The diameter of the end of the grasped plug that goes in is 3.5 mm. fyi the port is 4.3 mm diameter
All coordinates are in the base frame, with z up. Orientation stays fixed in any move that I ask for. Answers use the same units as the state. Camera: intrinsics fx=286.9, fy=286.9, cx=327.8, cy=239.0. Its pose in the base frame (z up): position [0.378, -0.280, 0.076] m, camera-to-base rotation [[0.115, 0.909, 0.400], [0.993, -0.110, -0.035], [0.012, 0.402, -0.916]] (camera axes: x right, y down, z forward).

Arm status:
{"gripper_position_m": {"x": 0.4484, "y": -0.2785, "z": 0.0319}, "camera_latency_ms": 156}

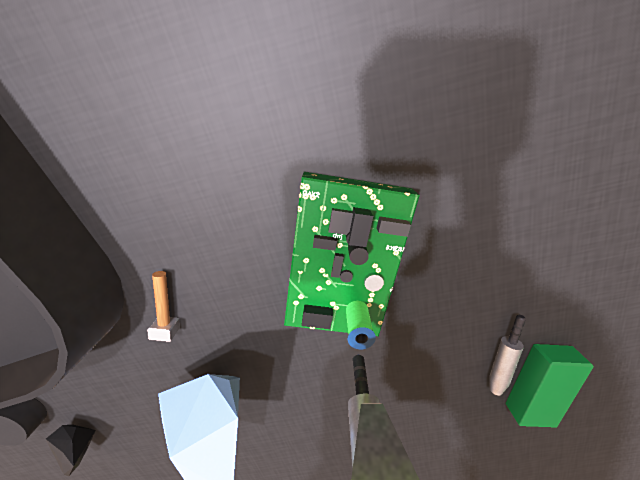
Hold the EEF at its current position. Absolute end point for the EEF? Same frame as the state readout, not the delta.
{"x": 0.4484, "y": -0.2785, "z": 0.0319}

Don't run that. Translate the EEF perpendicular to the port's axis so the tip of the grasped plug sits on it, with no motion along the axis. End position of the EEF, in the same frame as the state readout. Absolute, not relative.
{"x": 0.4486, "y": -0.2765, "z": 0.0319}

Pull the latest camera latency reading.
156 ms
